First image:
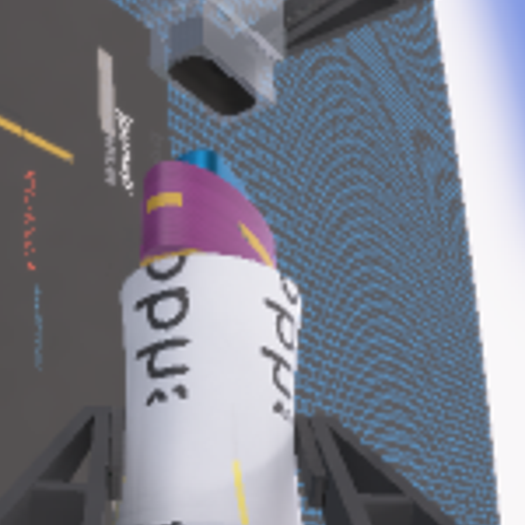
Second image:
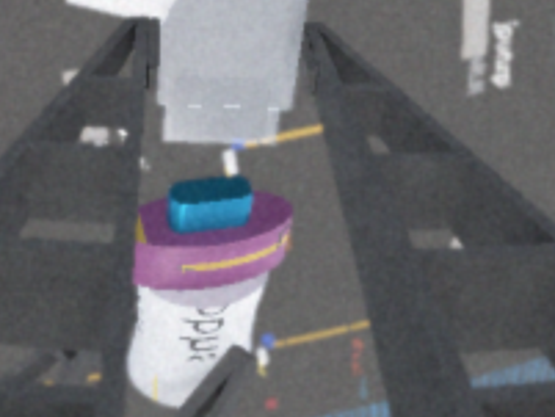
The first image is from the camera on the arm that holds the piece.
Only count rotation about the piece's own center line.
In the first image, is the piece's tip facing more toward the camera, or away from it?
away

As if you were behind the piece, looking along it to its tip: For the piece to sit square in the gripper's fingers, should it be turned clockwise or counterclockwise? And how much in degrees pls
clockwise, 28 deg

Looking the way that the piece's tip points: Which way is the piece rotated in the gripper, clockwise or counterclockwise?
counterclockwise
